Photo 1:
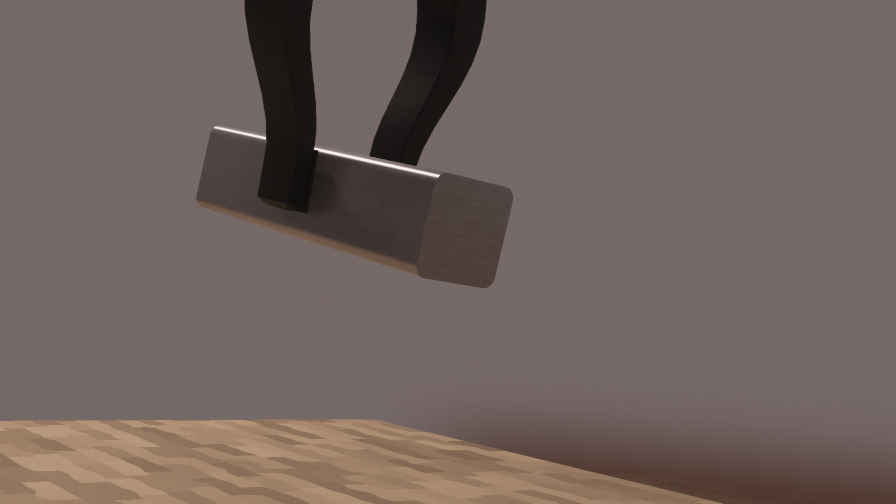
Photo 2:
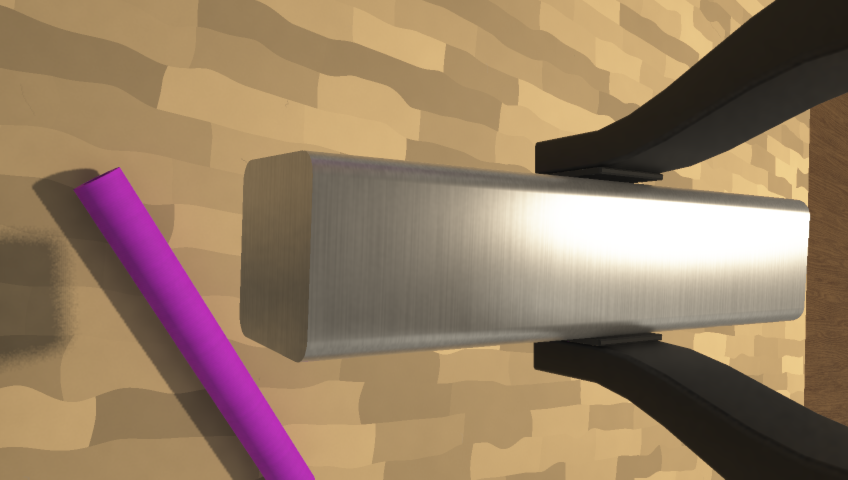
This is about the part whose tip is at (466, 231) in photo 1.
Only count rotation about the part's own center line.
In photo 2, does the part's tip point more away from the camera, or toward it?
Toward
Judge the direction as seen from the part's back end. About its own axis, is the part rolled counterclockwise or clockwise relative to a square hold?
Counterclockwise
